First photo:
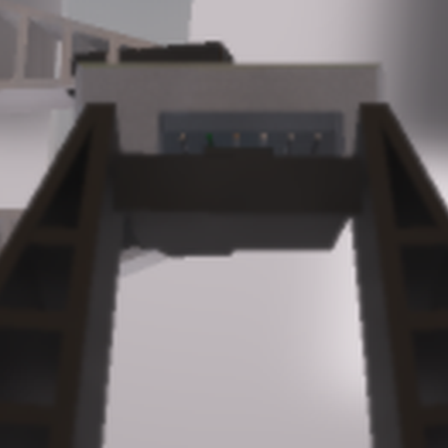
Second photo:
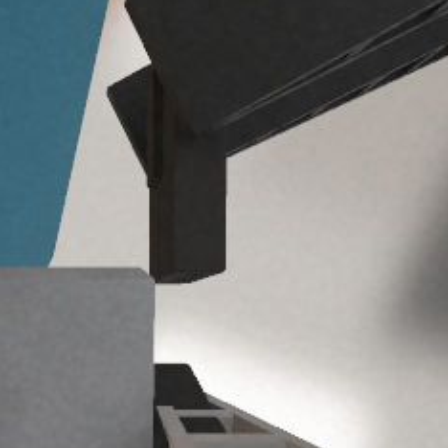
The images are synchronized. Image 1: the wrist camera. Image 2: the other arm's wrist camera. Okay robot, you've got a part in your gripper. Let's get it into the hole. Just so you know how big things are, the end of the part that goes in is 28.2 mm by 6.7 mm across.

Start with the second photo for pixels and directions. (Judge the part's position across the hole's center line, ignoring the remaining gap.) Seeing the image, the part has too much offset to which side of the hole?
The right

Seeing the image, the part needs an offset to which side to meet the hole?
The left
